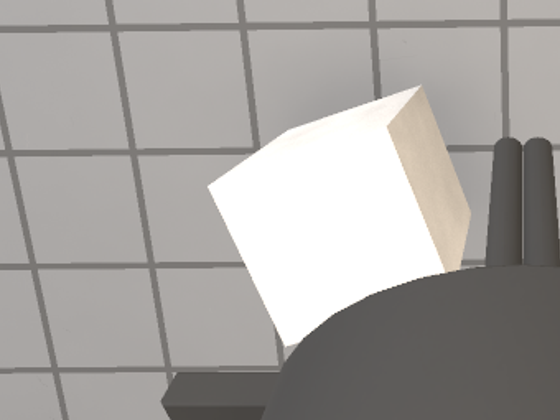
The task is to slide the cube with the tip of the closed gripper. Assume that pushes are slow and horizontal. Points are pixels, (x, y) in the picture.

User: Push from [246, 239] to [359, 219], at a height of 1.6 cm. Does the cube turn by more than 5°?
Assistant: Yes
